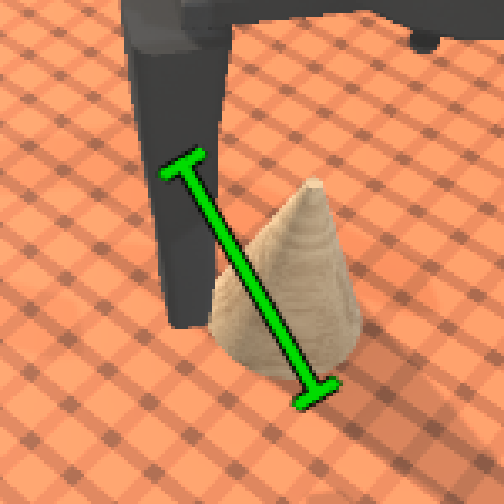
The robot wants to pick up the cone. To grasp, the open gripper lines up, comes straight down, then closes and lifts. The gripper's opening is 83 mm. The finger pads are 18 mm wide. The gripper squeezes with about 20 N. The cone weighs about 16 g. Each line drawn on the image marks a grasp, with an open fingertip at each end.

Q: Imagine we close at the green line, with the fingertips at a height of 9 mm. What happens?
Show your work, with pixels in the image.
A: Open fingertips: (182, 164) and (316, 393)
Way in: clear.
The fingers overlap it by 45 mm from their tips.
Width at the pads: 34 mm
Once gripped, the pads press on it about 20° from head-on.
Weight: about 16 g
Center of mass: (290, 281), 6 mm horizontally from the middle of where it's gripped
The pads can hold that.
Answer: It's held firmly, and lifts cleanly.
